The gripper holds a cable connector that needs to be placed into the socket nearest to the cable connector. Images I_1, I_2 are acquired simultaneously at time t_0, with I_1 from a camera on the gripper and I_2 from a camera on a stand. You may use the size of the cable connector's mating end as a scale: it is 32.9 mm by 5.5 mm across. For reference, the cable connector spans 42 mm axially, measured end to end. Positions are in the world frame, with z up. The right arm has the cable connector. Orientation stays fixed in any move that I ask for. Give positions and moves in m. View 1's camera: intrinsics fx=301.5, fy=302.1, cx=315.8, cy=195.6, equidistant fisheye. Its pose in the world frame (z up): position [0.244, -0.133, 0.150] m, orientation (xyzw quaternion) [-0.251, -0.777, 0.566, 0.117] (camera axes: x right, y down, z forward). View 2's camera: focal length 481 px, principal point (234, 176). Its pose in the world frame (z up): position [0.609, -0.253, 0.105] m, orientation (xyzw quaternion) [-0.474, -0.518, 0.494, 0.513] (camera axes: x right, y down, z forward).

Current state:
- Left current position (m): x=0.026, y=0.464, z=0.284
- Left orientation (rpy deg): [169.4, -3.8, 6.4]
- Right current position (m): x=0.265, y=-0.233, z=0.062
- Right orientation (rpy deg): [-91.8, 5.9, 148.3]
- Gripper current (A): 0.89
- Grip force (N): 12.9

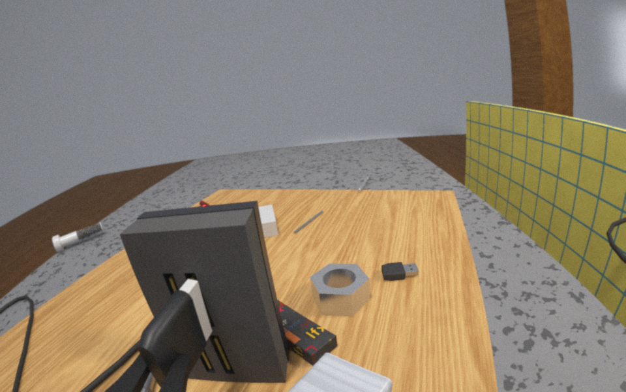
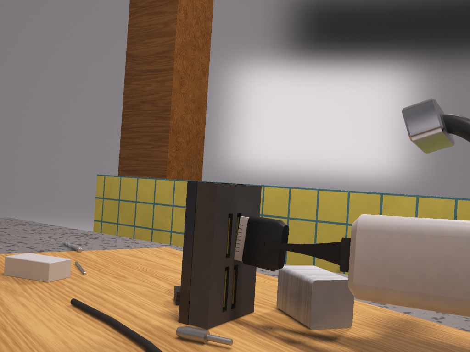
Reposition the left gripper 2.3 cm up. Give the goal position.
x=0.026, y=0.464, z=0.307
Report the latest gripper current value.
0.89 A
